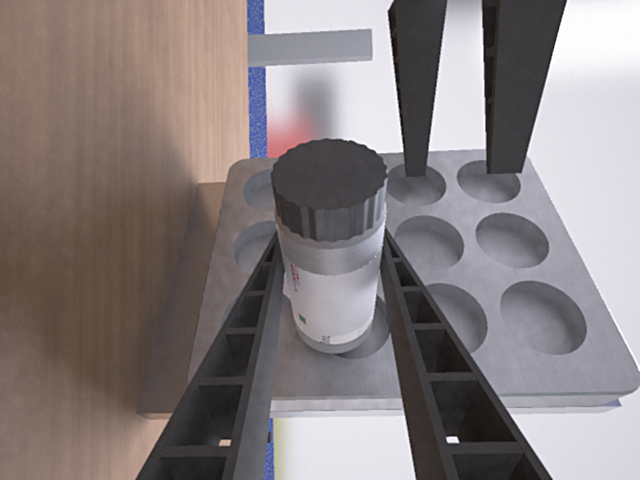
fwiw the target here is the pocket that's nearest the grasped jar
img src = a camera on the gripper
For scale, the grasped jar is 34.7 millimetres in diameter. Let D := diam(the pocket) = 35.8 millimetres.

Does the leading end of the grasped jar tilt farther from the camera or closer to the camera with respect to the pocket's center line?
closer
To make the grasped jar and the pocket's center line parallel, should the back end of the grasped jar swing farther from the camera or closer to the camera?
closer
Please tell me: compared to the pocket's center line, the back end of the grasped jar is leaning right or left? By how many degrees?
0 deg
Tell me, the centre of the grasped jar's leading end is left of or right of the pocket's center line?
left
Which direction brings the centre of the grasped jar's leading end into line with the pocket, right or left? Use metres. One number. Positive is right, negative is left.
0.0082
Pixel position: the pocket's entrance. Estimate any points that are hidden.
(351, 320)
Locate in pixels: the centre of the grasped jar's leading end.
(333, 318)
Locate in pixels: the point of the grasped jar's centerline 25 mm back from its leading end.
(332, 287)
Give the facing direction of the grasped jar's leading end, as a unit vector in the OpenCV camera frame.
[0.05, 0.67, 0.74]
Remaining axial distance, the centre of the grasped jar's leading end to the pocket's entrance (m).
0.0017 m
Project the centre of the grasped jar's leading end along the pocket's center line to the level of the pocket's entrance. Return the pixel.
(333, 320)
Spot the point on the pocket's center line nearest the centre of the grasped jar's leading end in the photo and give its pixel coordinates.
(351, 318)
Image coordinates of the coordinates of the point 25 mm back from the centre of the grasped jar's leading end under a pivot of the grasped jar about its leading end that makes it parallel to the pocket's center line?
(332, 292)
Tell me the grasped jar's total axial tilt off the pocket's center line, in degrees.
6
